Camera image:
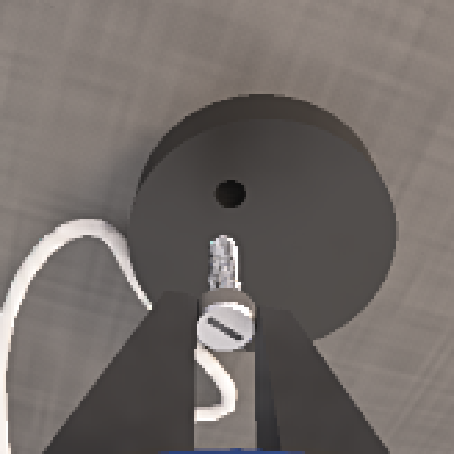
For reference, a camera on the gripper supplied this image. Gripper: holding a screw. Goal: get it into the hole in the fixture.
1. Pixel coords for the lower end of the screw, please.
(222, 247)

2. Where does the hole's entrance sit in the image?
(230, 194)

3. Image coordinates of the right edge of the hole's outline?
(246, 194)

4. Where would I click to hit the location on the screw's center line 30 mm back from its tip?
(224, 318)

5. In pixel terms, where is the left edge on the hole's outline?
(214, 194)

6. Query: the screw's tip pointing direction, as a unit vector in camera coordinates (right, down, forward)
[-0.04, -0.58, 0.81]

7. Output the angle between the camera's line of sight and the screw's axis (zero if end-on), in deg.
34.3 degrees

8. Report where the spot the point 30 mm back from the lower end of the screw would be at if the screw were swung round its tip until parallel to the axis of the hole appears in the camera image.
(222, 313)

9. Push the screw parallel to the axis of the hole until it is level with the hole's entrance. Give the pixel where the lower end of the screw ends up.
(222, 223)

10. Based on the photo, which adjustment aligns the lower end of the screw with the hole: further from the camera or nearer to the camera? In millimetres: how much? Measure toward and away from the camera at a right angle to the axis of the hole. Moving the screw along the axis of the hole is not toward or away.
Nearer, 9.5 mm

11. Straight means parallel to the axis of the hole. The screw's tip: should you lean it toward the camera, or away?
away
